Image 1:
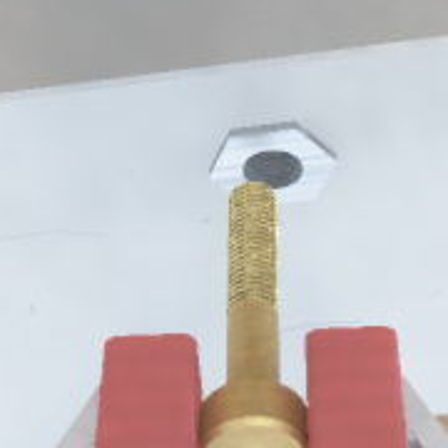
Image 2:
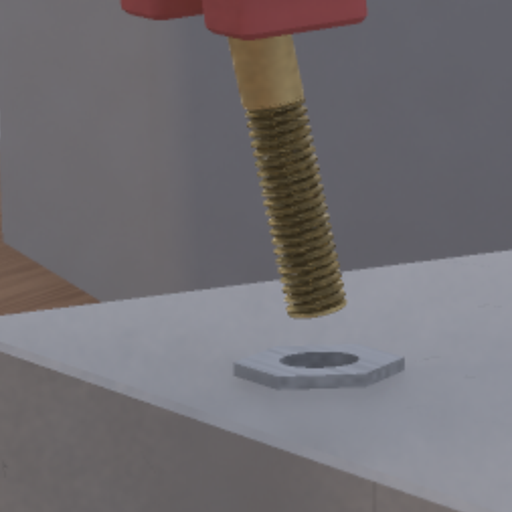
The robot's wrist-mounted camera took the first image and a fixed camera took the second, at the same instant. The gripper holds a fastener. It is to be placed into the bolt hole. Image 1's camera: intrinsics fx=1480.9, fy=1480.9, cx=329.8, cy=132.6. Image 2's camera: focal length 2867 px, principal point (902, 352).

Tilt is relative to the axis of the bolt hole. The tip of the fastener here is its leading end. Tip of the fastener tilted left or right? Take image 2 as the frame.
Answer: Right

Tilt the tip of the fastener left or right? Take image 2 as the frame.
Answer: Left

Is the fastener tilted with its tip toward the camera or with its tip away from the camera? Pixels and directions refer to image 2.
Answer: It's tilted 4° with its tip away from the camera.

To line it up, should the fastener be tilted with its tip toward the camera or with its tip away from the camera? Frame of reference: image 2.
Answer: Tilt it 4° with its tip toward the camera.

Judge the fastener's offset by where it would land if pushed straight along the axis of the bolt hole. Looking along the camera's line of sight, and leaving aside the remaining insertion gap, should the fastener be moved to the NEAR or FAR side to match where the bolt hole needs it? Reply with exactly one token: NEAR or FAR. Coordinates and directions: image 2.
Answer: FAR
